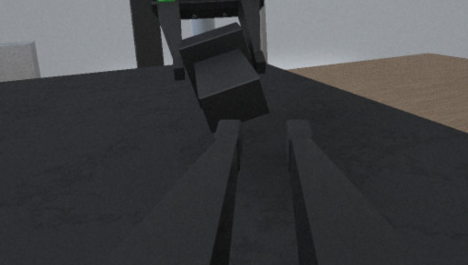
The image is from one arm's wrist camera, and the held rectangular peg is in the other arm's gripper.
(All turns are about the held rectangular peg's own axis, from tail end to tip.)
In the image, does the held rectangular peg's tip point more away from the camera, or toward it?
Toward

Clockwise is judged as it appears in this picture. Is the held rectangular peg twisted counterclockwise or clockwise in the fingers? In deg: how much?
Counterclockwise, 15°
